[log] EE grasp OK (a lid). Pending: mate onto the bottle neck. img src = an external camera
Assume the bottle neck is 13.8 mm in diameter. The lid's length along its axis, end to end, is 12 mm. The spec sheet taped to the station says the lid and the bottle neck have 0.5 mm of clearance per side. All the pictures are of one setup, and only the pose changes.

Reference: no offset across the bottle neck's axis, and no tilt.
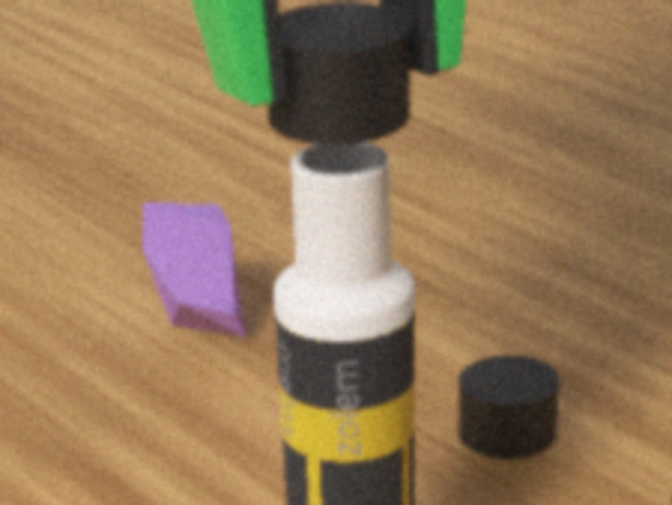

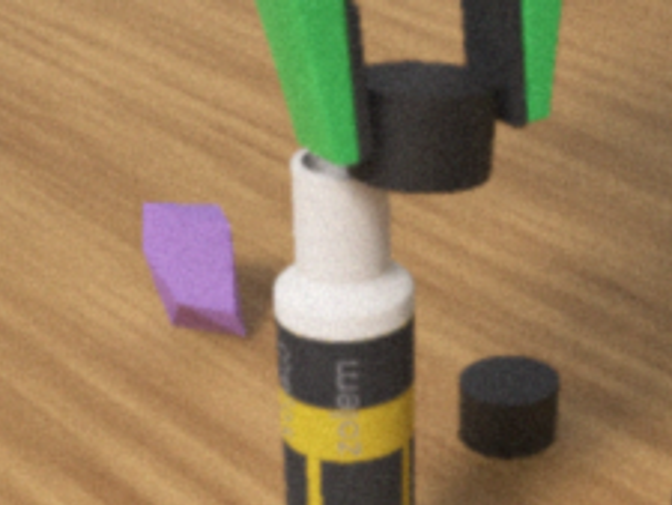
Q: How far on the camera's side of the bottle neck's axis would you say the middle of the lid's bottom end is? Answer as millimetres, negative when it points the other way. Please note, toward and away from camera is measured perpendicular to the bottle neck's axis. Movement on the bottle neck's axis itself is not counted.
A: 9
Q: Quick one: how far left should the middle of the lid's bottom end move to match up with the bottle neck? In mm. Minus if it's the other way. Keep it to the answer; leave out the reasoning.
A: 11
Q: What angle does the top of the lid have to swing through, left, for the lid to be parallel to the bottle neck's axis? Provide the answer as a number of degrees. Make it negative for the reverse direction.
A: 3.9
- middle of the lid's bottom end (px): (418,173)
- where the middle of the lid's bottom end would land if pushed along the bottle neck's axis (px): (418,183)
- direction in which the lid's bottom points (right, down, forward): [-0.03, 0.83, 0.55]
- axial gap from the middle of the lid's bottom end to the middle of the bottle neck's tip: 1 mm

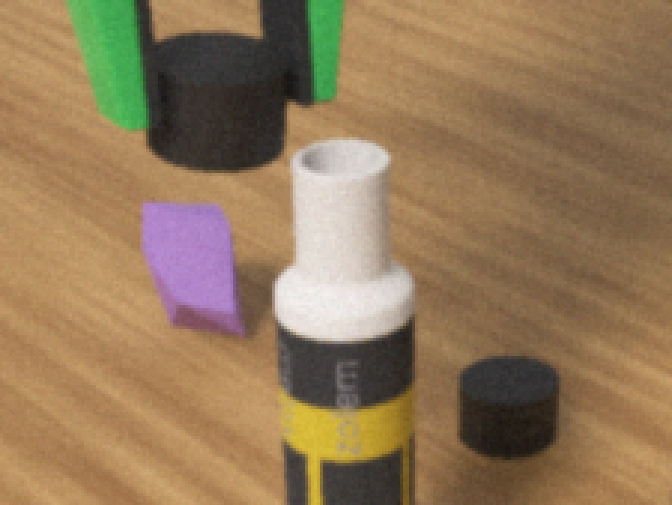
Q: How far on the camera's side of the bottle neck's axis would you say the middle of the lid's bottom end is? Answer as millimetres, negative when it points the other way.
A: -4
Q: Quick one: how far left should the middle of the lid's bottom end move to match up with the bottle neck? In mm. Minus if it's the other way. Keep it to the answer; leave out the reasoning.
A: -17
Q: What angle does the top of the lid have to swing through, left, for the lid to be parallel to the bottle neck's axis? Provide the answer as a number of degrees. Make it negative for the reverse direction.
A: 5.6
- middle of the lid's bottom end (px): (215,145)
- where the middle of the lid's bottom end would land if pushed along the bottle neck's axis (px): (216,153)
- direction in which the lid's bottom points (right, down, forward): [-0.05, 0.76, 0.65]
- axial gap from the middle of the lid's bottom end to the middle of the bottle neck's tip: 1 mm

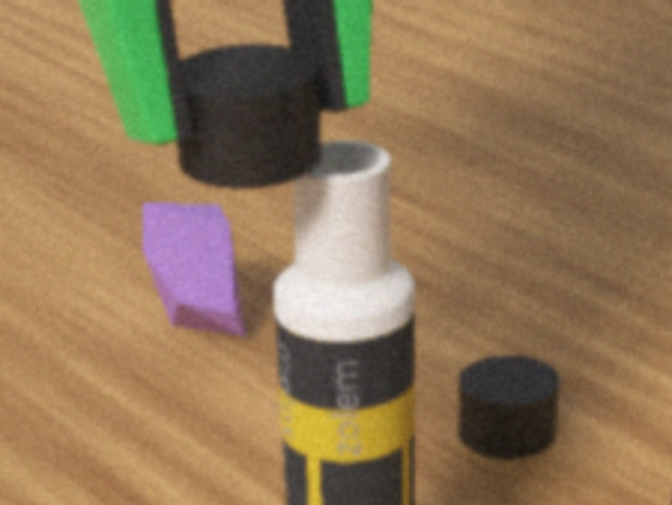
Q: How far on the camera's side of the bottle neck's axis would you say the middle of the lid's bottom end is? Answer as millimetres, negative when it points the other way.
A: 5
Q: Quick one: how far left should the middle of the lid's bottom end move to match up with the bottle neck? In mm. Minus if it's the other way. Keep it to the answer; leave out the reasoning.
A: -12
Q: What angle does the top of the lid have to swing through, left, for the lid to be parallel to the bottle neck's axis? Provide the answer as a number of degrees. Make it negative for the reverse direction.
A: 0.0
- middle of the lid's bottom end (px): (250,160)
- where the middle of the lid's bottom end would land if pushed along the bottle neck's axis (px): (251,178)
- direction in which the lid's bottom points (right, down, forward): [0.05, 0.77, 0.64]
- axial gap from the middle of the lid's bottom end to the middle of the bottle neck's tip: 3 mm

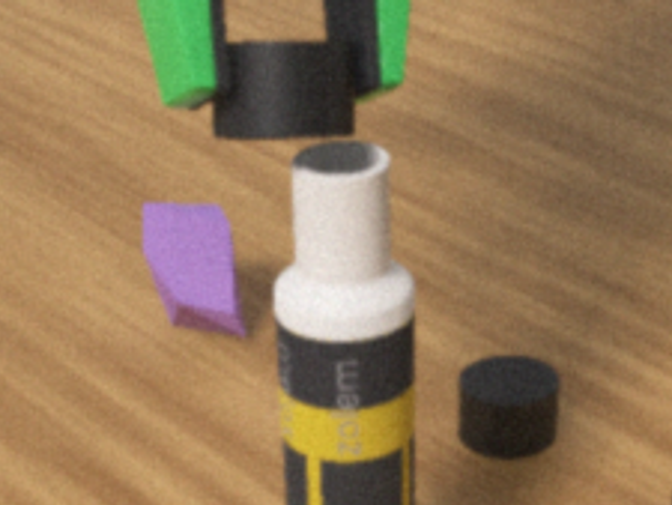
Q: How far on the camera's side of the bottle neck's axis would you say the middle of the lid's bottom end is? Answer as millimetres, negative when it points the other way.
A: 0
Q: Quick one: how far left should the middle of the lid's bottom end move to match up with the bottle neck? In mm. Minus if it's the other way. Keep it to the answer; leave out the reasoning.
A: -8
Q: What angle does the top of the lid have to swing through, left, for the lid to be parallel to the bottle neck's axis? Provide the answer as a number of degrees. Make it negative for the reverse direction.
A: 1.6
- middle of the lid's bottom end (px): (283,137)
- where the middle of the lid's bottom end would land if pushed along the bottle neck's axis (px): (285,161)
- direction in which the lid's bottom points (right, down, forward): [0.02, 0.94, 0.35]
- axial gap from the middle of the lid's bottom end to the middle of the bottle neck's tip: 3 mm

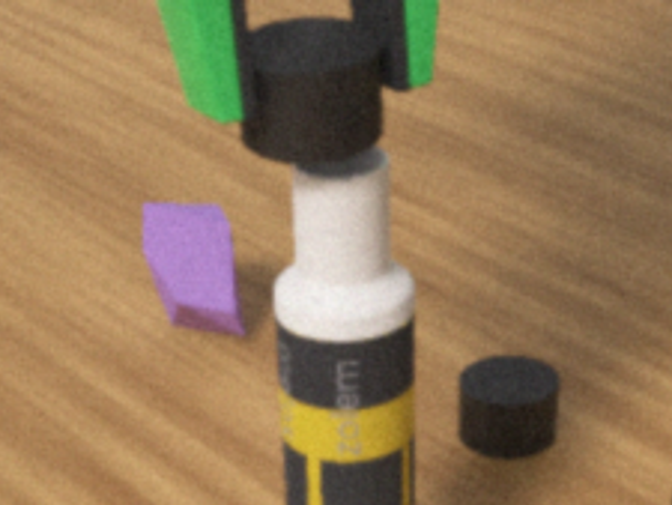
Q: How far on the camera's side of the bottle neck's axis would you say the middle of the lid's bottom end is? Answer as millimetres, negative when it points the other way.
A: 2
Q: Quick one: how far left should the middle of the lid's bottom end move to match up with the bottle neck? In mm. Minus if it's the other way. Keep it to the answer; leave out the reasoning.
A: -4
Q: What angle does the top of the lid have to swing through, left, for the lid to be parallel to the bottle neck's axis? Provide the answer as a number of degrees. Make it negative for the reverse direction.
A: -0.5
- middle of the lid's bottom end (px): (312,134)
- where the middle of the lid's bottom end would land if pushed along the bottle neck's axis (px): (313,165)
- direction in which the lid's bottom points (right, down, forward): [0.05, 0.74, 0.67]
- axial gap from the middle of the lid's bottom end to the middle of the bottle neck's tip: 4 mm

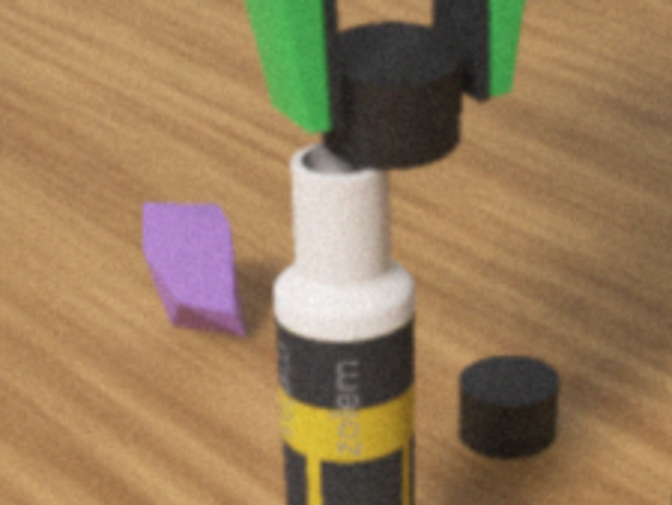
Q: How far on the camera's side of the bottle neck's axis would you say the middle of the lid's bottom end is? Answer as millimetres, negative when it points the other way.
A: -4
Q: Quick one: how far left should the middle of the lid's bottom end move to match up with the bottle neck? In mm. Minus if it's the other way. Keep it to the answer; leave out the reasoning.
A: 7
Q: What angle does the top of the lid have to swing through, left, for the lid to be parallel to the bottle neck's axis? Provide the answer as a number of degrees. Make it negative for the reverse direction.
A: 1.7
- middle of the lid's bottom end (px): (390,137)
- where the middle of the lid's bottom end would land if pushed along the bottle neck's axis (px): (390,145)
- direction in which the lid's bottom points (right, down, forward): [0.02, 0.71, 0.71]
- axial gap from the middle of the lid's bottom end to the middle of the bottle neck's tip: 1 mm
